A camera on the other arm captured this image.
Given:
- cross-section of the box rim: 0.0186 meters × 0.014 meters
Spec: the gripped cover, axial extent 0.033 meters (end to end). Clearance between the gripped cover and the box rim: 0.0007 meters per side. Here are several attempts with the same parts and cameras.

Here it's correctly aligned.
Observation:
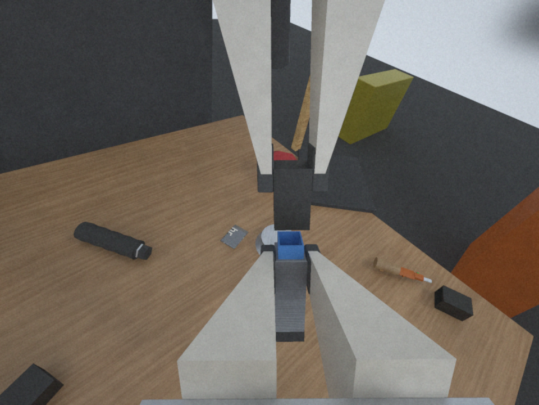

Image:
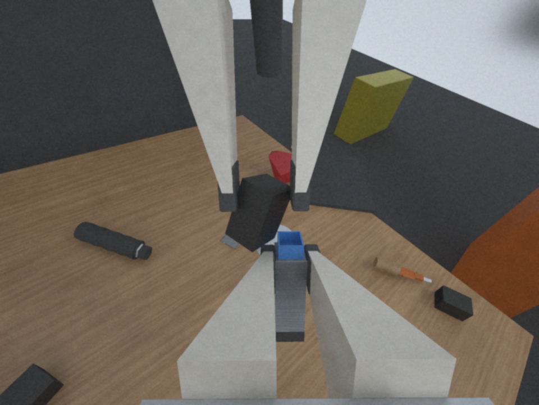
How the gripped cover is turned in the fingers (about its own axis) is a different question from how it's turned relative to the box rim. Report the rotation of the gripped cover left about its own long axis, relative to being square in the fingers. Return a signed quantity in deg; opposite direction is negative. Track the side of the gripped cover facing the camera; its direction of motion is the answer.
+31.5

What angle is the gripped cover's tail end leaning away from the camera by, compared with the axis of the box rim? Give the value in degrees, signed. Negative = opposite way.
-4.1

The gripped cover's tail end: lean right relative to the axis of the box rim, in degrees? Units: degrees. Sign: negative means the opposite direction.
+19.3

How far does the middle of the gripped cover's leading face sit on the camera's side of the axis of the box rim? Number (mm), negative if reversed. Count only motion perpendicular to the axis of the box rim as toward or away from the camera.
+5.7

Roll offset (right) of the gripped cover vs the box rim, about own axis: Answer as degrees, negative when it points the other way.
-30.8
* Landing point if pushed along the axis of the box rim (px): (250, 243)

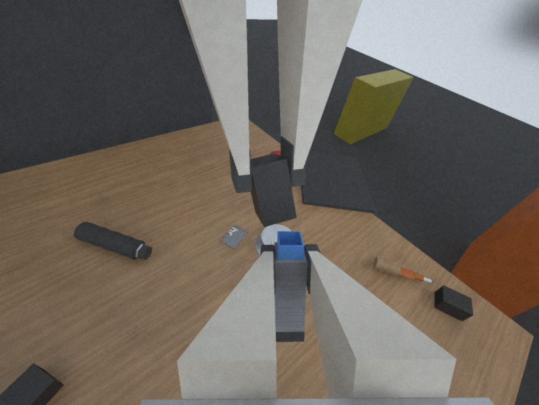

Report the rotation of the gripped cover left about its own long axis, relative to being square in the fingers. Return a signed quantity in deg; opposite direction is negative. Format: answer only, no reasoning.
0.0

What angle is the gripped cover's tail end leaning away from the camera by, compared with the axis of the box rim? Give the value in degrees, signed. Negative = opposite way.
-1.2

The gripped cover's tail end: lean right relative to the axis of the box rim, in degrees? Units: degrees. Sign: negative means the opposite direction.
-10.5

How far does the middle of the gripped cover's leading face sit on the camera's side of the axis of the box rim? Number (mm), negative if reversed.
-3.3

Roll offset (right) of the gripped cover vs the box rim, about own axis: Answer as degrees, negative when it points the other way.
+14.6
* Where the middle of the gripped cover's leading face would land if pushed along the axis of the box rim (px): (274, 235)

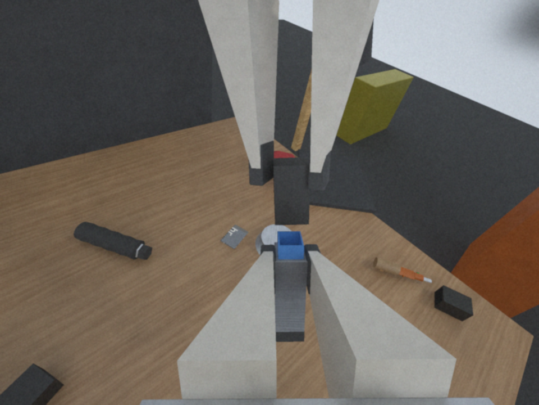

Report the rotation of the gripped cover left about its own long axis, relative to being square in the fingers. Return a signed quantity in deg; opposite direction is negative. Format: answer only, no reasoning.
-19.5

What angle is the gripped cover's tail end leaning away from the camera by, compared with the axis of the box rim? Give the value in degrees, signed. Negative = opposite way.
-0.2

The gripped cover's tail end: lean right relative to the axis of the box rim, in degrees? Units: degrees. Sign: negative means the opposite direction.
-1.1

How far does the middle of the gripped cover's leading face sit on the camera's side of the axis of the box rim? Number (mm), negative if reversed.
-6.3

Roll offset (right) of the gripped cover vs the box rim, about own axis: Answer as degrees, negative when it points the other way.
0.0
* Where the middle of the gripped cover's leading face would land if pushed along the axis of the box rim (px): (290, 233)

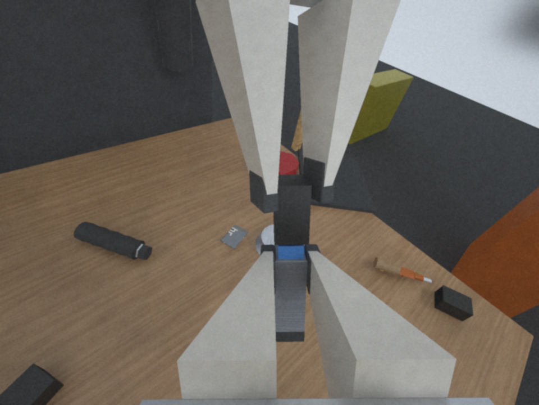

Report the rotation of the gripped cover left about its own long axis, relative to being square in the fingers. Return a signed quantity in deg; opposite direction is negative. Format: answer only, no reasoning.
+23.5

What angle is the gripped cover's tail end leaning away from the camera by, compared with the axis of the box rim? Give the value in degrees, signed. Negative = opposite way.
0.0

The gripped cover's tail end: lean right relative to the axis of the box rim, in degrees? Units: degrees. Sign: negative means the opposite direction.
-0.2

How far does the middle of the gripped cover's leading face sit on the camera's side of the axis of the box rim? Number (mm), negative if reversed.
+0.2

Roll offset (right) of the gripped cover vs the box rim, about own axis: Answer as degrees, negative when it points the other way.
0.0
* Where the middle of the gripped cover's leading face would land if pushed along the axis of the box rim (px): (290, 238)

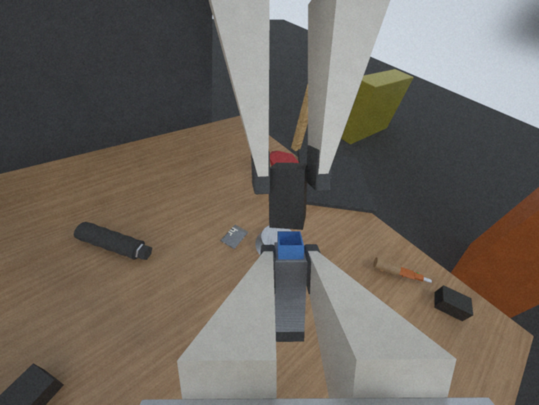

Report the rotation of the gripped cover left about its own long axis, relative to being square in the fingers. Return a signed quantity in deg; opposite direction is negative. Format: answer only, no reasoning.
+19.1

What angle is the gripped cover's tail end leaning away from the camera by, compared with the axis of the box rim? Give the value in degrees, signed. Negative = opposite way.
+3.0

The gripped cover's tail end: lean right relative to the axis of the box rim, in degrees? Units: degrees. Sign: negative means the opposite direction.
-0.3

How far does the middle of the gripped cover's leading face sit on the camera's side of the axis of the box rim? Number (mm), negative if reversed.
-4.8

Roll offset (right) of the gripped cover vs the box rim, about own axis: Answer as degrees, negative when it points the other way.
-11.4
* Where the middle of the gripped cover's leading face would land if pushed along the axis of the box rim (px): (288, 234)

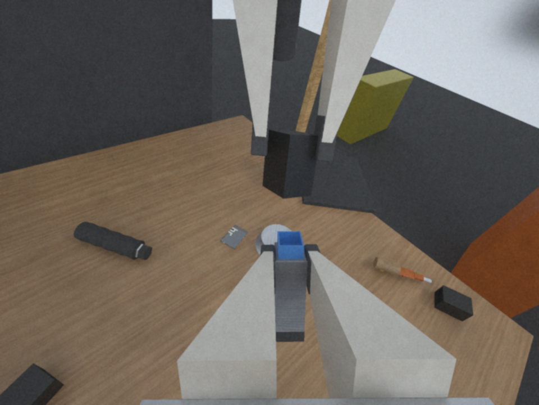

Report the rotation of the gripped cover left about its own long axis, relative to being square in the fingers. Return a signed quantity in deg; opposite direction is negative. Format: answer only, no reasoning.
-29.6

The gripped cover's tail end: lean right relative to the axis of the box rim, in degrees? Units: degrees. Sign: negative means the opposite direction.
+5.6

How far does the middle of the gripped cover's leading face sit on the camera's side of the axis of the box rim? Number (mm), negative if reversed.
-8.1

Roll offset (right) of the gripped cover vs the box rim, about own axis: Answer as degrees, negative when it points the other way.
+29.6
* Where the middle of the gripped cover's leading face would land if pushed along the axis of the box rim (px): (285, 231)

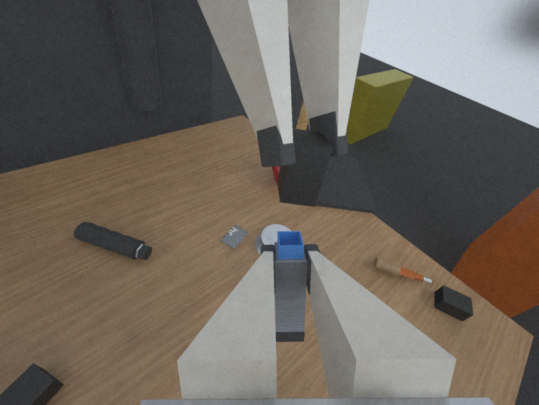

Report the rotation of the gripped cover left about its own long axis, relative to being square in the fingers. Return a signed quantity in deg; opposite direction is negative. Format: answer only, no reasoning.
+29.6

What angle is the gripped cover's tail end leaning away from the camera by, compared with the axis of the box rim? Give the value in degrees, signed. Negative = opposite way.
-10.6

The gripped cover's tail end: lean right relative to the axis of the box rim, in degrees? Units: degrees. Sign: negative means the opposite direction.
+11.6

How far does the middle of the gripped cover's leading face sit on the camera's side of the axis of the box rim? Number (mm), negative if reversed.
-4.1

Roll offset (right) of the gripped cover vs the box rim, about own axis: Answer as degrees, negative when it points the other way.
+3.1
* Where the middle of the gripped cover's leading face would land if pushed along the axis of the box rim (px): (293, 235)
